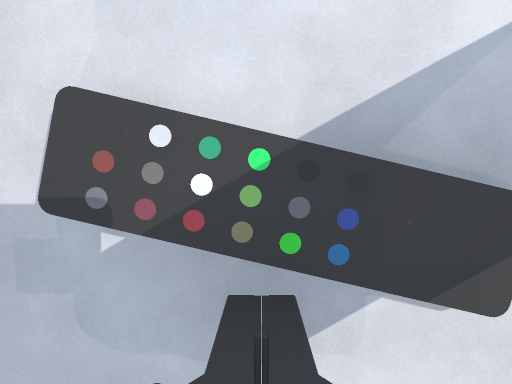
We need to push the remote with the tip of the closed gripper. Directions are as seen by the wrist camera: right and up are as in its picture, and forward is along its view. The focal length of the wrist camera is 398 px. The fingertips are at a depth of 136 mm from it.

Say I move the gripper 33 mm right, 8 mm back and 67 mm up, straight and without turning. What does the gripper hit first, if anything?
The remote

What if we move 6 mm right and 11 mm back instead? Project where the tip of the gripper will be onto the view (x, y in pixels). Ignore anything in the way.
(282, 334)

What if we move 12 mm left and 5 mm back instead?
(225, 328)
